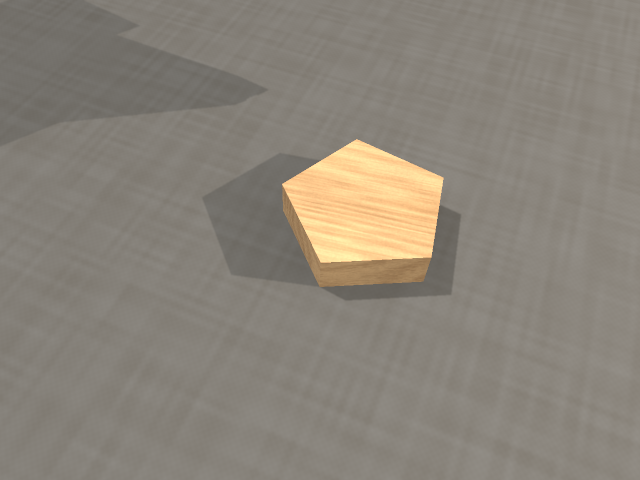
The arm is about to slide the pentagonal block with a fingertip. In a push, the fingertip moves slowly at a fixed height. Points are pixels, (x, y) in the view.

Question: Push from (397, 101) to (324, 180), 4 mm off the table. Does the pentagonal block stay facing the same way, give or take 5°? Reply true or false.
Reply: false
